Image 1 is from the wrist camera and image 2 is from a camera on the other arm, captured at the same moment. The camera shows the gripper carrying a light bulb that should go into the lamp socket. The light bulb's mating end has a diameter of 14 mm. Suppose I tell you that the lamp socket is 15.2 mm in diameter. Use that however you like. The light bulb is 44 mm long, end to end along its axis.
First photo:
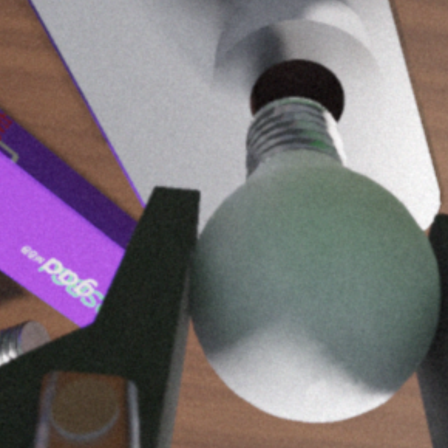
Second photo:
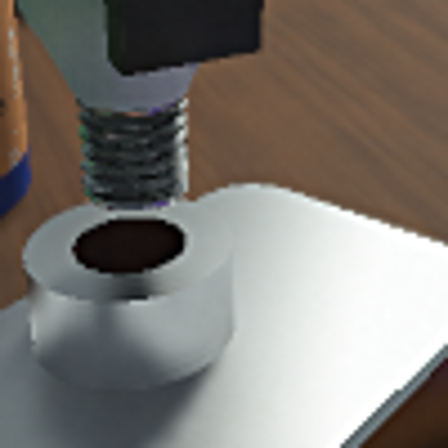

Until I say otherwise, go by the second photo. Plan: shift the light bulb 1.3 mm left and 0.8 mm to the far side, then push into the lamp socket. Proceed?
No. Tilt the light bulb's rear end 2.7° to the near side, pivoting on its leading end. Then make that move, and slide it straight in.
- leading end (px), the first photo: (291, 136)
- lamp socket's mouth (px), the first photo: (297, 103)
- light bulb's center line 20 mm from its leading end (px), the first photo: (303, 224)
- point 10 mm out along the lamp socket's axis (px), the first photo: (300, 135)
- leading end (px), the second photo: (136, 190)
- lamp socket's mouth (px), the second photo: (130, 244)
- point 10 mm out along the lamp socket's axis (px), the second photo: (125, 179)
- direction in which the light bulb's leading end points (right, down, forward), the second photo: [-0.04, 0.94, 0.35]
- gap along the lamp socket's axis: 8.6 mm
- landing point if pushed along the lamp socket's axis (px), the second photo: (140, 246)
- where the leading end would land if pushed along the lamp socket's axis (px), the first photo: (289, 108)
